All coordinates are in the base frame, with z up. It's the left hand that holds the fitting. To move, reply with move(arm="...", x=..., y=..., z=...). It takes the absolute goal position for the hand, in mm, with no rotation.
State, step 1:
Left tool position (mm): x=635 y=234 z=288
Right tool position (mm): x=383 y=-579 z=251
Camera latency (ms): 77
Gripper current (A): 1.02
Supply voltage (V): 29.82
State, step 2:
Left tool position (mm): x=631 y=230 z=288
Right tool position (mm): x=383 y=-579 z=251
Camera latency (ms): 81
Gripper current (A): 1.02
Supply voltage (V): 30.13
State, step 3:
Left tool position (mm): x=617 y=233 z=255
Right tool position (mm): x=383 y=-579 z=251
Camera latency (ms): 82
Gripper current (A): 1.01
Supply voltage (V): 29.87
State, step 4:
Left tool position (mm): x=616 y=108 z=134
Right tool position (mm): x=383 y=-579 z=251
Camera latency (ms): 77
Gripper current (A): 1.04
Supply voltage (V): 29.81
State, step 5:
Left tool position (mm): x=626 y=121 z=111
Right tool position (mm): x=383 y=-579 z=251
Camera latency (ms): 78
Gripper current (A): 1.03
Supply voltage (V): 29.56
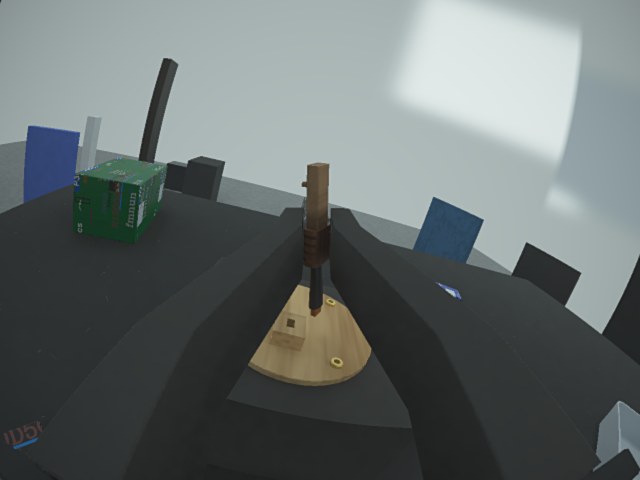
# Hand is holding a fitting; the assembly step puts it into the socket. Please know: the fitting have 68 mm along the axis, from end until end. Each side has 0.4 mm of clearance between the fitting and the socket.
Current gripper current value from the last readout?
1.03 A

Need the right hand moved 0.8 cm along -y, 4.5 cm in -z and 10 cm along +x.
move(arm="right", x=483, y=-587, z=206)

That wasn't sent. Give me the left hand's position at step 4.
x=616 y=108 z=134
